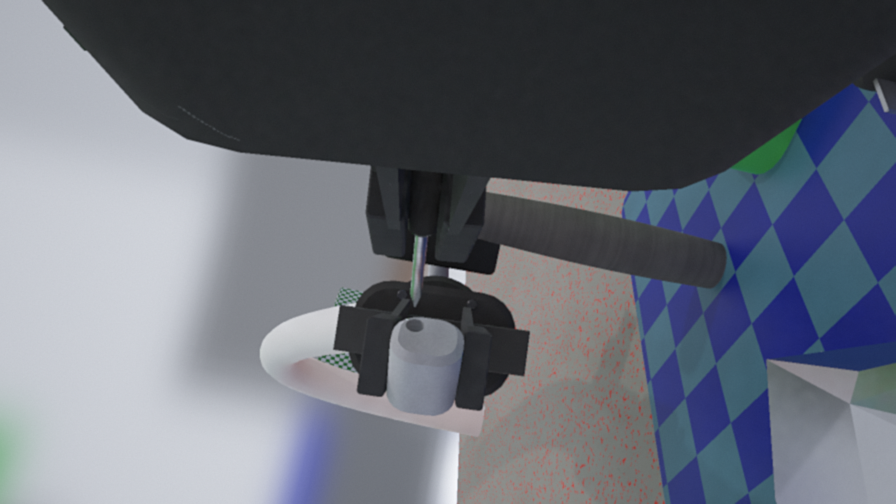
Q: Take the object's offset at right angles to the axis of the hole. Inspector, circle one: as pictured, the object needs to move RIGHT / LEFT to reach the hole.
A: Right
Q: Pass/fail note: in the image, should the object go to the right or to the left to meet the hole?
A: To the right
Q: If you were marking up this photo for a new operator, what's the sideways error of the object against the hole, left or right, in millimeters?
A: Left, 0.7 mm
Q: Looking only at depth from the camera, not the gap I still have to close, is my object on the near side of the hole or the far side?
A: It's on the far side.
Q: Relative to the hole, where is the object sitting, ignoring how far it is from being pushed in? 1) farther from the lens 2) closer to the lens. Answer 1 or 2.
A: 1
